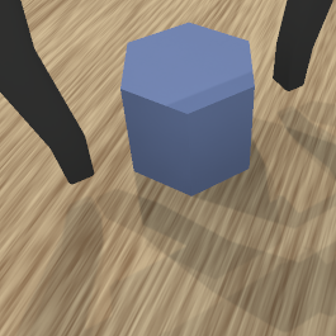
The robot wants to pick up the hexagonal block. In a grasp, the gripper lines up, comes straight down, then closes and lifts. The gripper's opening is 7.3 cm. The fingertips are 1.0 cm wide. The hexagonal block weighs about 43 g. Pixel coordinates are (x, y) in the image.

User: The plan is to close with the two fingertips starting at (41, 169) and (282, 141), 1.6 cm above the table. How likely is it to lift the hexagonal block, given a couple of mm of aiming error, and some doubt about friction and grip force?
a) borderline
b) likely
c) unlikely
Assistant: a
